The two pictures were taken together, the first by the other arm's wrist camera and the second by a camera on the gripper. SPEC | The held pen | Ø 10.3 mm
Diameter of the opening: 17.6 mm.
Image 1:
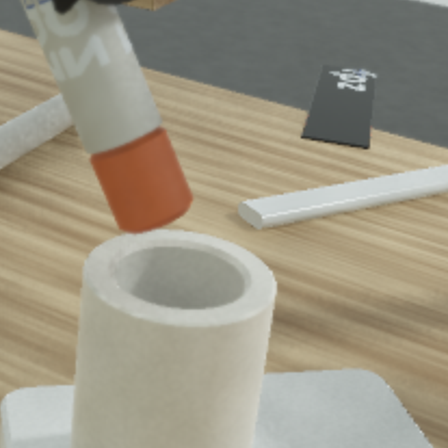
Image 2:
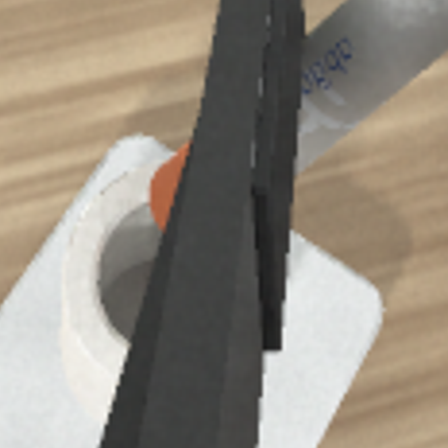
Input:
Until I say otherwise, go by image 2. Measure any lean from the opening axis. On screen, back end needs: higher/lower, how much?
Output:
Lower, 13°

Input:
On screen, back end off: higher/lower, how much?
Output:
Higher, 13°

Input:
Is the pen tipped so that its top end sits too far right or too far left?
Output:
right

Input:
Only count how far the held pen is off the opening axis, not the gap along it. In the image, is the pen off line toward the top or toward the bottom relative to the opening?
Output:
Toward the top

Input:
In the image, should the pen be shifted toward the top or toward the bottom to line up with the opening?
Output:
Toward the bottom

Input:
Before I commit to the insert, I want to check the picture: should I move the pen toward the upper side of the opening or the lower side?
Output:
Move it toward the lower side in the picture.
